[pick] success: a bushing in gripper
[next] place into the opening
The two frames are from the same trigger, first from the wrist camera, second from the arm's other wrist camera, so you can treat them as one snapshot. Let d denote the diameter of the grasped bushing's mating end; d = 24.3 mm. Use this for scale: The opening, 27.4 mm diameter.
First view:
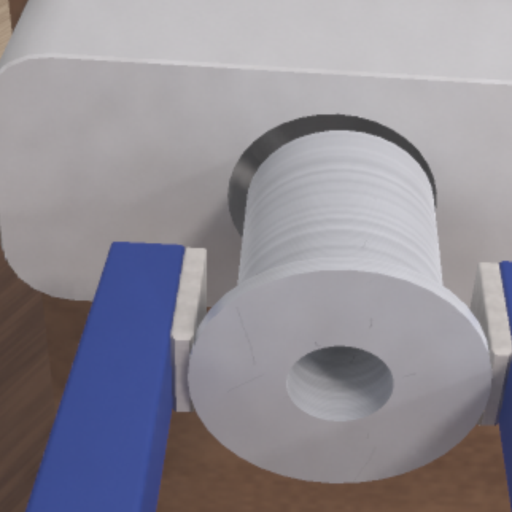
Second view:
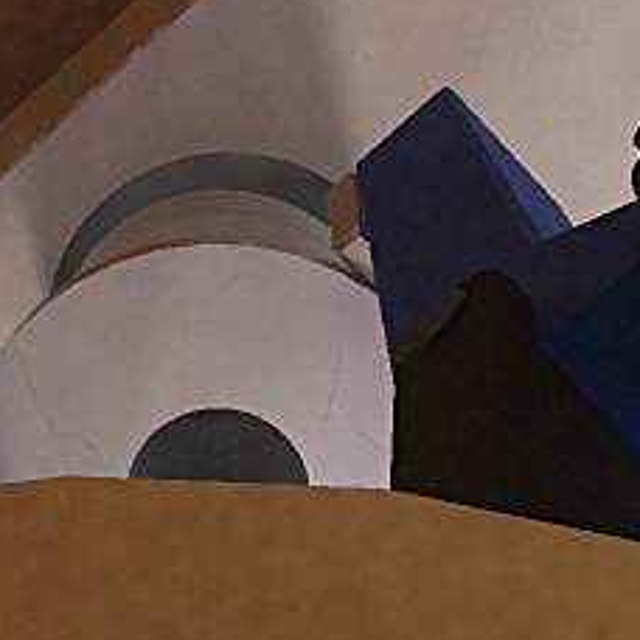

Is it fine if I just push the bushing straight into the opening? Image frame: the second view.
Yes. It's lined up and straight, so guide it straight in.

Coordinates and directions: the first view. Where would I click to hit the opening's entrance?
(332, 201)

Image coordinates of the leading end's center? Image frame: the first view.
(340, 207)

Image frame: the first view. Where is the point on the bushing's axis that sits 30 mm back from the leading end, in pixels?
(339, 378)

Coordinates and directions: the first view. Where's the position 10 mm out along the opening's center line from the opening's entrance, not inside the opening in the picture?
(331, 250)

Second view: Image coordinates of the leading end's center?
(221, 348)

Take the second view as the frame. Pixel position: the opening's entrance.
(229, 330)

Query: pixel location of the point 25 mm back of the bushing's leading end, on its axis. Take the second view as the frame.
(218, 463)

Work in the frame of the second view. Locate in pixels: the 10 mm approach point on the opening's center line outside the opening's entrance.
(229, 371)

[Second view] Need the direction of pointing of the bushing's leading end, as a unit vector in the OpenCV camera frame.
[0.00, -0.21, 0.98]

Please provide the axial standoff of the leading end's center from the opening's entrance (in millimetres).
1.6 mm

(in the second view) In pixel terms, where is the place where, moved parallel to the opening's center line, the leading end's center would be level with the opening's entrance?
(221, 342)

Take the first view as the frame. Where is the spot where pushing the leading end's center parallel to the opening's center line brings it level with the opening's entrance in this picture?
(340, 200)
